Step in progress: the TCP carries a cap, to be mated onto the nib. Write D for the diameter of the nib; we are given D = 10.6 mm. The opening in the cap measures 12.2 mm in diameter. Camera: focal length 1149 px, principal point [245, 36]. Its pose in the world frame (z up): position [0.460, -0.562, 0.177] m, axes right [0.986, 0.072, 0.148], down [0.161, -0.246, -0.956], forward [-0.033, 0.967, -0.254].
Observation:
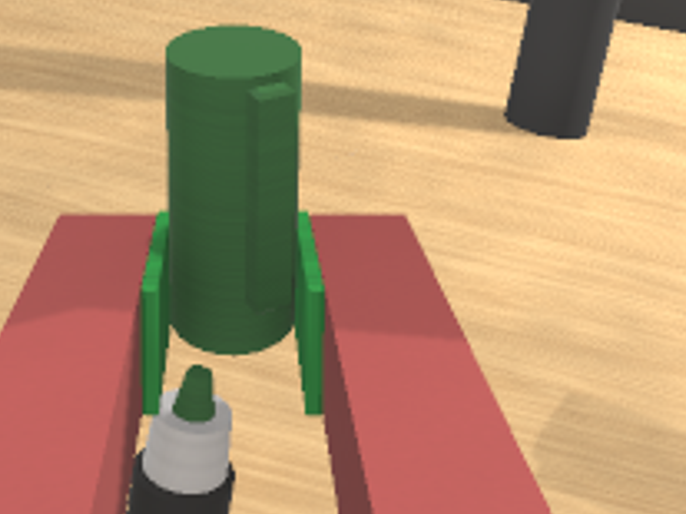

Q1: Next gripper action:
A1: Tilt the cap's top 8 deg to the right and 8 deg away from the viewer, pivoting on its lower end. Shift the cap 2.9 mm to the left and 2.6 mm away from the viewer. Then push it straight on.
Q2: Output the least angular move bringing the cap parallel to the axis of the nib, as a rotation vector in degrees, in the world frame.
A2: [-8, 7, 0]
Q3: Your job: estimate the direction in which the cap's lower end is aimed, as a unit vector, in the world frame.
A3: [0.13, 0.13, -0.98]
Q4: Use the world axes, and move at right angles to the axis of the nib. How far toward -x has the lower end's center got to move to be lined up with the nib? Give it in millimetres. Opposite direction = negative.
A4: +2.9
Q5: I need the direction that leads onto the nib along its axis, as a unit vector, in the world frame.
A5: [0.00, 0.00, -1.00]
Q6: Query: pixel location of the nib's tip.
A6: [199, 372]
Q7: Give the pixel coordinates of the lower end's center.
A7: [232, 318]
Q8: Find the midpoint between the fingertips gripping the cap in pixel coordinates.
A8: [232, 263]
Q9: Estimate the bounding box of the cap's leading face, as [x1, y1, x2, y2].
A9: [171, 282, 294, 357]
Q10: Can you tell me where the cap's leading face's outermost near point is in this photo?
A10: [228, 357]
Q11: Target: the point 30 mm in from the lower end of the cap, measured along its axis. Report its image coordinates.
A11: [233, 82]
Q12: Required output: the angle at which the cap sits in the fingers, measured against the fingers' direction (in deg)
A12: 76 deg
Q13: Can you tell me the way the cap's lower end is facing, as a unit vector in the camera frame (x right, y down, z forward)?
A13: [-0.01, 0.93, 0.38]
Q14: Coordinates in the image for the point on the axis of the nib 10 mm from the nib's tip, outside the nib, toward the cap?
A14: [211, 297]
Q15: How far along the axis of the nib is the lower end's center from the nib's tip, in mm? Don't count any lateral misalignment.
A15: 9.2 mm
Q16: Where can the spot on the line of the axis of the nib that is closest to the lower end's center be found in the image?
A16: [210, 303]
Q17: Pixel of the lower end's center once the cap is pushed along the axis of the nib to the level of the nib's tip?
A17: [221, 387]
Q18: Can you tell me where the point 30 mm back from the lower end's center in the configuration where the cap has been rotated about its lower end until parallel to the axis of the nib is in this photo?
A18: [272, 73]
